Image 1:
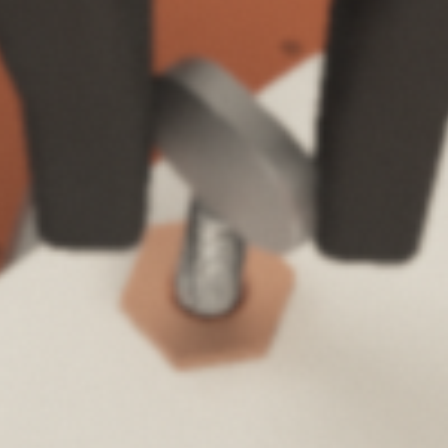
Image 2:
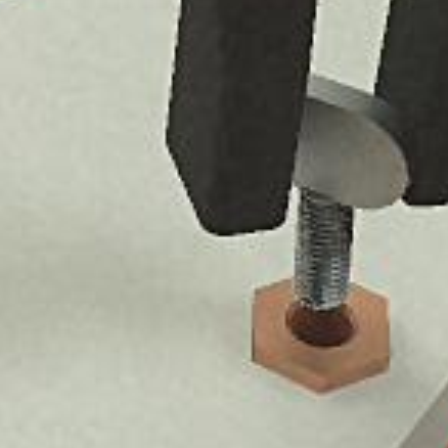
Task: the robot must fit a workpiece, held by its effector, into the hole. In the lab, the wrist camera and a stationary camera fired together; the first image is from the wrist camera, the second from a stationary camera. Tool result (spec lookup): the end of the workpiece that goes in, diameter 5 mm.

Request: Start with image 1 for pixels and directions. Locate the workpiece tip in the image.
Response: (207, 286)
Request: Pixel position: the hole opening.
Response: (208, 284)
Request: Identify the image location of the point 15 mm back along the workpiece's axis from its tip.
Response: (227, 183)
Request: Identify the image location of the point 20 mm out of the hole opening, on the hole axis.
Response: (212, 144)
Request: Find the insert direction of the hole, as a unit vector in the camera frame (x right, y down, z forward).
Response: [-0.09, 0.31, 0.95]
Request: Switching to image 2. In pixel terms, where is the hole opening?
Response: (322, 321)
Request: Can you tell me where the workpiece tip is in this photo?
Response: (320, 291)
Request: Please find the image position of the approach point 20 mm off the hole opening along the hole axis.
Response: (351, 155)
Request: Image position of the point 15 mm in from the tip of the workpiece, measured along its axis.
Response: (329, 169)
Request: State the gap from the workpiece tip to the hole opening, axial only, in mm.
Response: 2.4
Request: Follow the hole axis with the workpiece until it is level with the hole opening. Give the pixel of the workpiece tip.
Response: (317, 310)
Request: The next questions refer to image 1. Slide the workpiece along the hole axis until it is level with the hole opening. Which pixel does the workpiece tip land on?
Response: (206, 301)
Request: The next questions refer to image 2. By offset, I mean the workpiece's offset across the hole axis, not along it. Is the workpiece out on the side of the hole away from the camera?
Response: Yes
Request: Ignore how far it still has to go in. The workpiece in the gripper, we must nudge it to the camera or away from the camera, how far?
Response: To the camera, 1.4 mm.
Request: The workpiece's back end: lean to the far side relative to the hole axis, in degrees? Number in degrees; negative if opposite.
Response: -2
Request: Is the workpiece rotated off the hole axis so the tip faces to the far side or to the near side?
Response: far side
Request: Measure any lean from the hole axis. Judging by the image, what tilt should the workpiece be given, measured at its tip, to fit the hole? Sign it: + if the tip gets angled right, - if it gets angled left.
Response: -4°
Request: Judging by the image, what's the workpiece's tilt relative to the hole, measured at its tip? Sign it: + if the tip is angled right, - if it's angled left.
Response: 4°
